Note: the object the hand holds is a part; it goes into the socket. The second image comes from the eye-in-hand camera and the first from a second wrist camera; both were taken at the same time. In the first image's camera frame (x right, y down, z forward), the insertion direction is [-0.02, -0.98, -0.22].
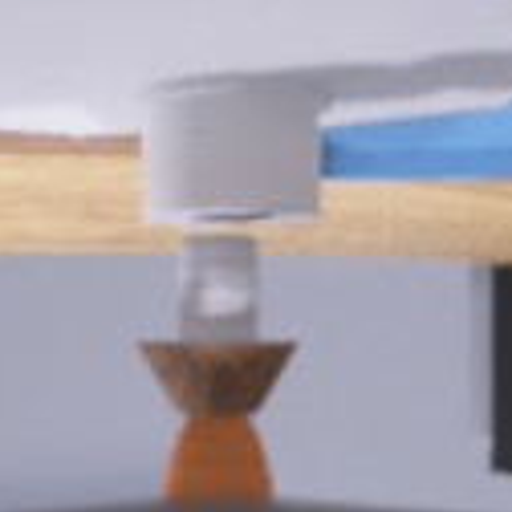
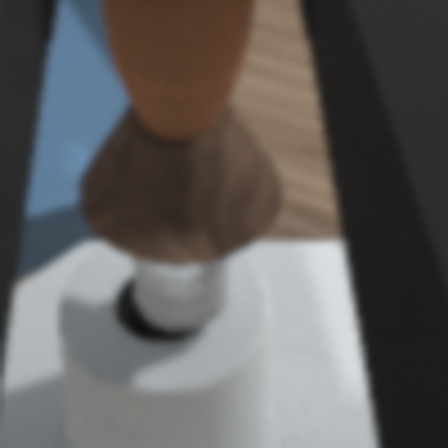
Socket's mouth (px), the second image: [163, 303]
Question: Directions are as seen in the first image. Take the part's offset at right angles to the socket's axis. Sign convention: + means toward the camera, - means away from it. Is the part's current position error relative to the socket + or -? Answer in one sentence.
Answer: The error is +.
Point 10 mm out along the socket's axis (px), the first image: [234, 289]
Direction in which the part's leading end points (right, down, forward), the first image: [0.00, -0.98, -0.19]
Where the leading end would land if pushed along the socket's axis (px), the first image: [217, 217]
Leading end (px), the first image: [218, 236]
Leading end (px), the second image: [181, 293]
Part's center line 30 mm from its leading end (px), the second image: [179, 68]
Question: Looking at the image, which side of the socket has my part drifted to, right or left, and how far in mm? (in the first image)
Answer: Left, 2.2 mm
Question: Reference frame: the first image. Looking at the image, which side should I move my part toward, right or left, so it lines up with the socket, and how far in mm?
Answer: Right, 2.2 mm
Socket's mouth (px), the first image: [233, 218]
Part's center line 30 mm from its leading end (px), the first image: [218, 451]
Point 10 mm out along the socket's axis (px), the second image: [160, 231]
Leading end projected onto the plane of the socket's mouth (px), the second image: [182, 312]
